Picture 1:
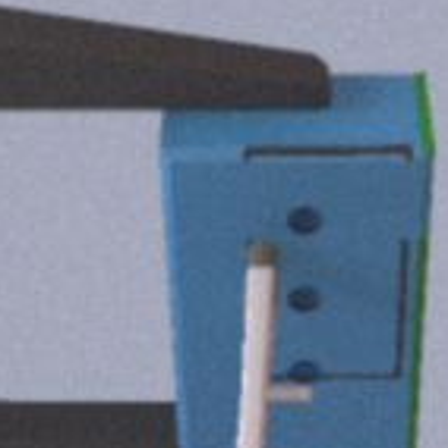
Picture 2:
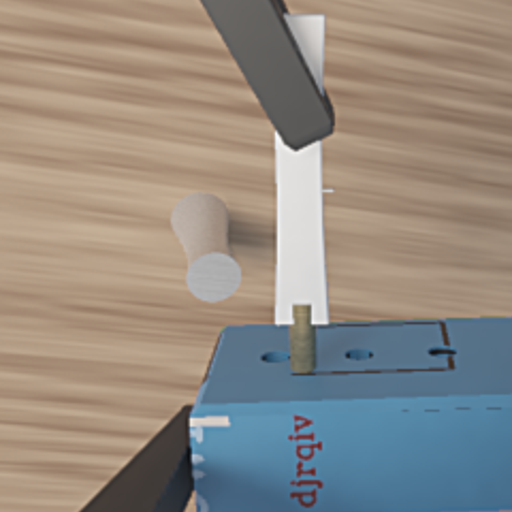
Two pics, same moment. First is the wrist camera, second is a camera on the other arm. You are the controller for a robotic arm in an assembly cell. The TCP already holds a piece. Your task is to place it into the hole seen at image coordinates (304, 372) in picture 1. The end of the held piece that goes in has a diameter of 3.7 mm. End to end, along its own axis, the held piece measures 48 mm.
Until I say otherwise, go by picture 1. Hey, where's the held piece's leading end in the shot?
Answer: (264, 251)
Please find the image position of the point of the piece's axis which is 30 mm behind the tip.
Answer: (251, 447)
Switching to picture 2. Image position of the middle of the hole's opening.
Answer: (442, 351)
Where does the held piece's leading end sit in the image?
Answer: (303, 367)
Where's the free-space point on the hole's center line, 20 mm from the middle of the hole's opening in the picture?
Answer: (441, 215)
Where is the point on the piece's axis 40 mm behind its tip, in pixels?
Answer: (297, 79)
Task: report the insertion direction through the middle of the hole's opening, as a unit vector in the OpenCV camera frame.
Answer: [0.02, 0.97, 0.23]
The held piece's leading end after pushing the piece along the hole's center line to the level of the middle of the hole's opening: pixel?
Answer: (303, 369)
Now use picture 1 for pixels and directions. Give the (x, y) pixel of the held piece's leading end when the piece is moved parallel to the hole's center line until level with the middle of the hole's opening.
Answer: (264, 250)
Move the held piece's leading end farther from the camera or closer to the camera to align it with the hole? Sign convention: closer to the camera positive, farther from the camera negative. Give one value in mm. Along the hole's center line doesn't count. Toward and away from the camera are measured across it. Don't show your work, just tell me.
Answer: -20
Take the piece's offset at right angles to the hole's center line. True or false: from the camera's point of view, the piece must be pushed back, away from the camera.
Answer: True
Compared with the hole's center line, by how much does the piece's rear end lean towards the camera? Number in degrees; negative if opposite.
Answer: -1
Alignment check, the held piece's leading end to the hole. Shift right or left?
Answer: Right
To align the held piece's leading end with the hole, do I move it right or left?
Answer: Right
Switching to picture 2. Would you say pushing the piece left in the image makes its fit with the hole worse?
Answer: Yes
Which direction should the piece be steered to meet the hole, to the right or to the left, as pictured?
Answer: It should be steered to the right.
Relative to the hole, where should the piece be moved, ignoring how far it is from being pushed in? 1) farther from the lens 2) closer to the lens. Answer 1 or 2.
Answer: 1
